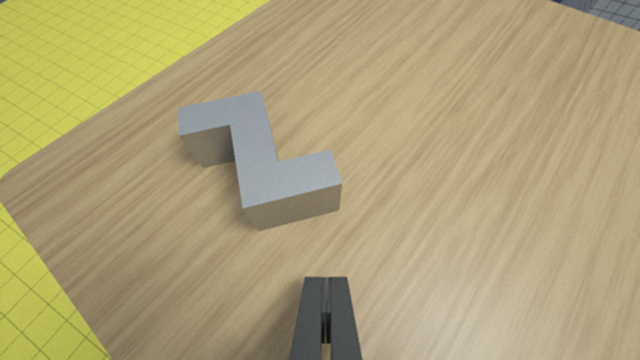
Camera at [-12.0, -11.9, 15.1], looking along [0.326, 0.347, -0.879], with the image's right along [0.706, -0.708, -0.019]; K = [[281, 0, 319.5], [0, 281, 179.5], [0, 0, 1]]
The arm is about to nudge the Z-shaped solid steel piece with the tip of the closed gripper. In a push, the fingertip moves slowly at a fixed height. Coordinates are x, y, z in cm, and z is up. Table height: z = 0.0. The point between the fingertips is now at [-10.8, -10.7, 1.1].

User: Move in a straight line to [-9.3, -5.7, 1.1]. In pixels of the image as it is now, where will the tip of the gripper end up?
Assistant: [280, 201]

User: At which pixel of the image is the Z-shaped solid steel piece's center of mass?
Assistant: [259, 159]

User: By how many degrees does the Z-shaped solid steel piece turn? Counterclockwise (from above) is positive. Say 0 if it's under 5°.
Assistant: 0
